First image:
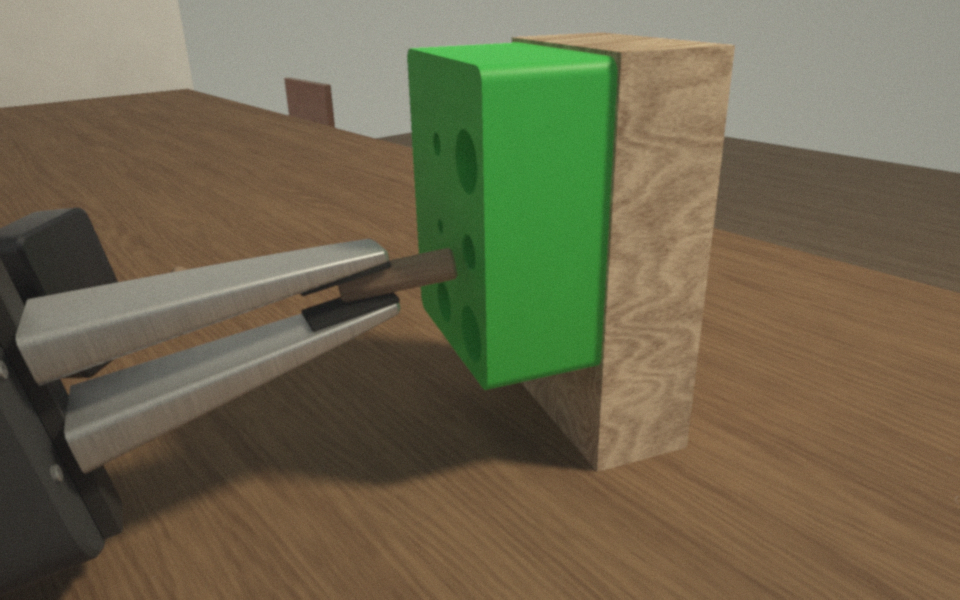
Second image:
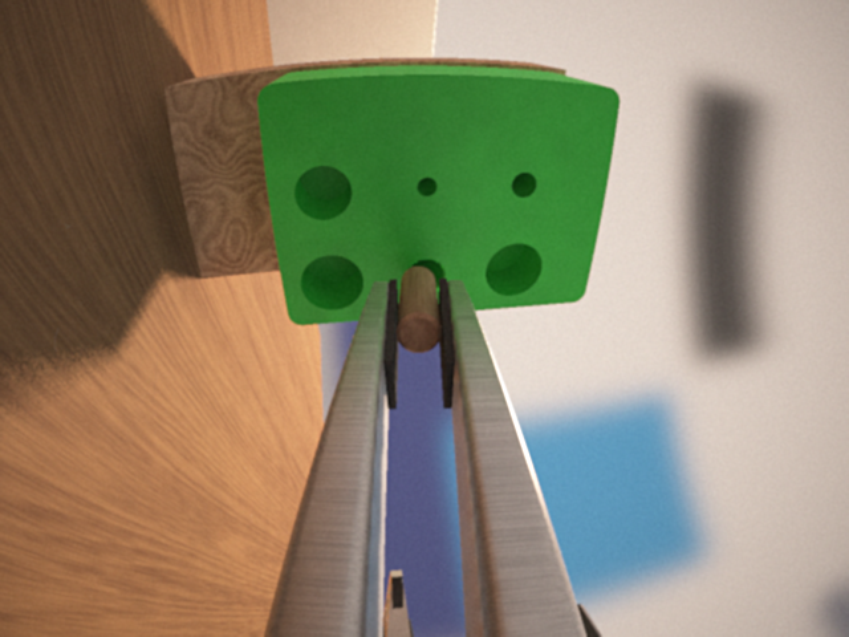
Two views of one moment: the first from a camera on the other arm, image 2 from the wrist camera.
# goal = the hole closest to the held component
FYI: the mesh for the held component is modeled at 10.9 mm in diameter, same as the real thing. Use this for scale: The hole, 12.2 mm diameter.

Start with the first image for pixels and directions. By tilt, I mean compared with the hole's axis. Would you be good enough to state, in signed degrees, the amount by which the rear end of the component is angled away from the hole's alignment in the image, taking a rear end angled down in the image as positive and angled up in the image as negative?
+3°

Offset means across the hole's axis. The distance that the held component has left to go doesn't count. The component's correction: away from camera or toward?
Toward the camera.

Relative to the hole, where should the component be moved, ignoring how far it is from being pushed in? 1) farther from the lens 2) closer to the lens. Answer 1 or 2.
2

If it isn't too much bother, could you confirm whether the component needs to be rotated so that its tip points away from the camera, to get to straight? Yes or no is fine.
Yes

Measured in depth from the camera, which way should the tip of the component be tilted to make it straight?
Away from the camera

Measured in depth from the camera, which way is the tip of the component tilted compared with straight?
Toward the camera

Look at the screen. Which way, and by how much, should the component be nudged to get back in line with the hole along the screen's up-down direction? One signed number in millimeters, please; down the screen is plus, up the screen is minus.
-2.8 mm
